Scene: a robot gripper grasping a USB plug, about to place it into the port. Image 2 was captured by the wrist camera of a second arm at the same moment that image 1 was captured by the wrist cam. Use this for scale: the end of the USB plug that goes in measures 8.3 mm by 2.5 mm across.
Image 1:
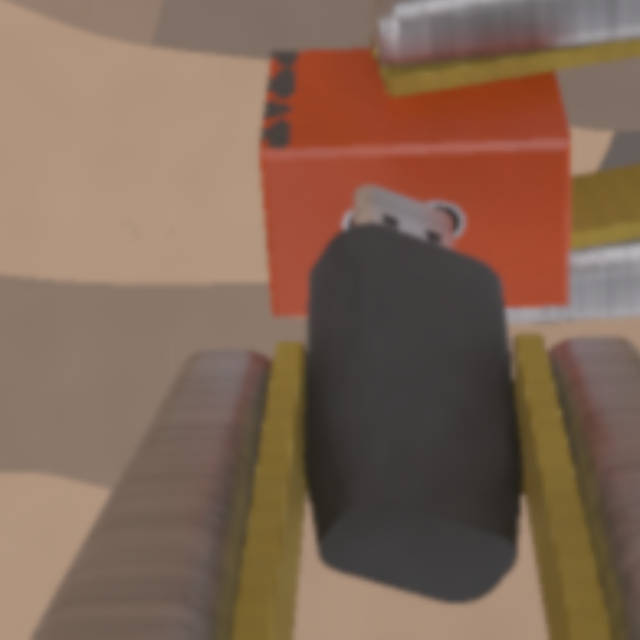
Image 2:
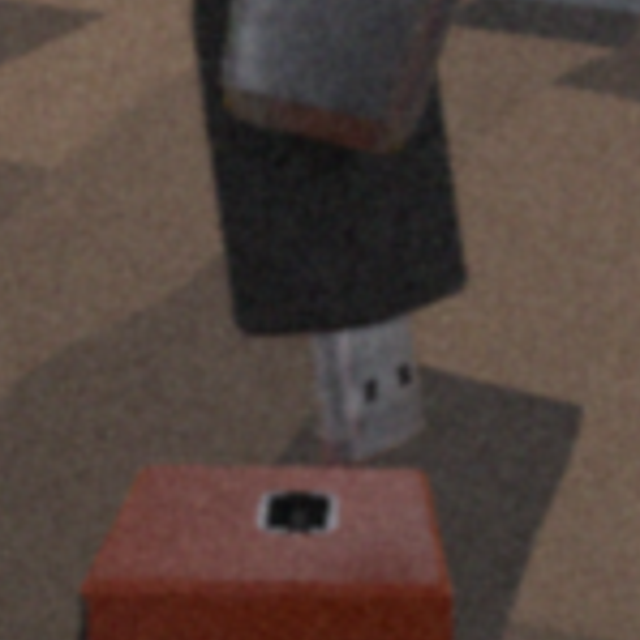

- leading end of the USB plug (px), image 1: (402, 207)
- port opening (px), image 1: (404, 223)
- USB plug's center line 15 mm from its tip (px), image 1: (409, 367)
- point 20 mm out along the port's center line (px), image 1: (410, 408)
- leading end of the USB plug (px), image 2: (375, 448)
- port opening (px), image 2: (297, 511)
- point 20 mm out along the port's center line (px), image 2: (300, 118)
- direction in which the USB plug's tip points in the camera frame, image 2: [0.14, 0.99, -0.01]
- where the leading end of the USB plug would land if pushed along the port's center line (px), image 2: (375, 512)
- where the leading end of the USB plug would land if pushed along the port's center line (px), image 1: (401, 182)

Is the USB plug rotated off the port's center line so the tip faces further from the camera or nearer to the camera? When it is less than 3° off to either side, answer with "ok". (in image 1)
nearer

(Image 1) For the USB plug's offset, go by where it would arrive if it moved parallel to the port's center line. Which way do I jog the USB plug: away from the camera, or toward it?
away

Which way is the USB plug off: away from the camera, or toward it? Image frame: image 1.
toward

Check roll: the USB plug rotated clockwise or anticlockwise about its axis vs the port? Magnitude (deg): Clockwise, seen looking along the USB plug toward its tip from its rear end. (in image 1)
clockwise, 29°

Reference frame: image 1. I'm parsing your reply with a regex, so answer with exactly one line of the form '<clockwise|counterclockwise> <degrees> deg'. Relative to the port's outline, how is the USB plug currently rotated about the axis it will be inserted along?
clockwise 29 deg

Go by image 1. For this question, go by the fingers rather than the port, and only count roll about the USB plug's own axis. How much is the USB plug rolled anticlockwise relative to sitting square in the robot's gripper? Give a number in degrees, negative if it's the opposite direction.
-29
